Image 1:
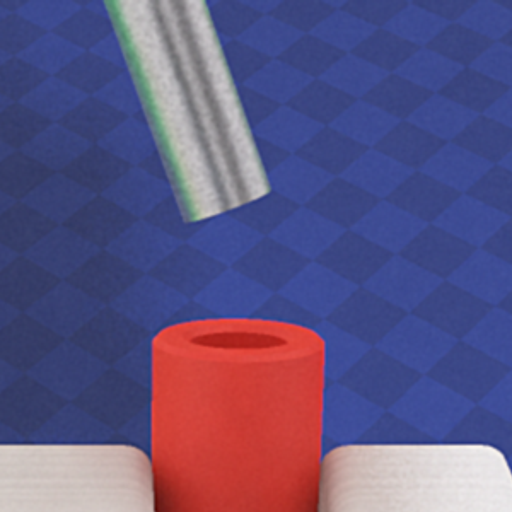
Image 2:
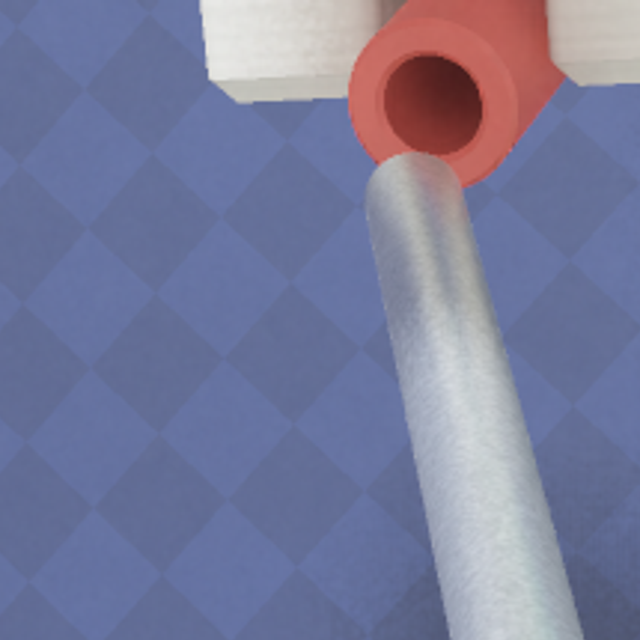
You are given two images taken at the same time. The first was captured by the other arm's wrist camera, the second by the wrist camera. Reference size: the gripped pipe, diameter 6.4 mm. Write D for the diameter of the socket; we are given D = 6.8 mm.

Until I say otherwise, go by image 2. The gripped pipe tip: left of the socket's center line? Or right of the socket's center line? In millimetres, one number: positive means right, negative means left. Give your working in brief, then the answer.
Tip at (413, 199), socket at (431, 107)
Gap along the axis ≈ 8.4 mm
Pushed straight in, it lands at (447, 156)
Its miss has a component of 16.6 px right
Scale that way ≈ 14.62 px/mm
Offset = 16.6 / 14.62 = 1.1 mm
Final answer: 1.1

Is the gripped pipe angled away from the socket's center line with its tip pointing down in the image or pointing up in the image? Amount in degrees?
2° up

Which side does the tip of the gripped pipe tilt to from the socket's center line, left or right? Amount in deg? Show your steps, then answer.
Tip at (413, 199)
50 mm back along its center line: (501, 575)
If it were straight, that would be at (143, 534)
The difference has a component of 340.0 px right
At about 18.95 px/mm, that's 340.0 / 18.95 = 17.9 mm
Its tail end leans asin(17.9 / 50) = 21° that way, so its tip points left
Final answer: 21° left

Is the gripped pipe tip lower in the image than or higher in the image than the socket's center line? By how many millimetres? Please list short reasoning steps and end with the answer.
Tip at (413, 199), socket at (431, 107)
Gap along the axis ≈ 8.4 mm
Pushed straight in, it lands at (447, 156)
Its miss has a component of 47.3 px down in the image
Scale that way ≈ 14.68 px/mm
Offset = 47.3 / 14.68 = 3.2 mm
Final answer: 3.2 mm lower
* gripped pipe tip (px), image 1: (227, 205)
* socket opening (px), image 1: (238, 336)
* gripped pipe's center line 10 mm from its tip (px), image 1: (177, 65)
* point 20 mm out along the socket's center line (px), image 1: (245, 34)
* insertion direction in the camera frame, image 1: [0.00, 0.95, 0.30]
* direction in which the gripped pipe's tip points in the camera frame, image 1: [0.35, 0.91, 0.21]
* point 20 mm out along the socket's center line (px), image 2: (342, 212)
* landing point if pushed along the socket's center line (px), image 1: (225, 325)

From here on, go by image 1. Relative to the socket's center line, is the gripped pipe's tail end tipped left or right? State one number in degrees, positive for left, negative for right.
21

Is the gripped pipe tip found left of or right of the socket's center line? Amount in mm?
0.9 mm left

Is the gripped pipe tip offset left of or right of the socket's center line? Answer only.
left
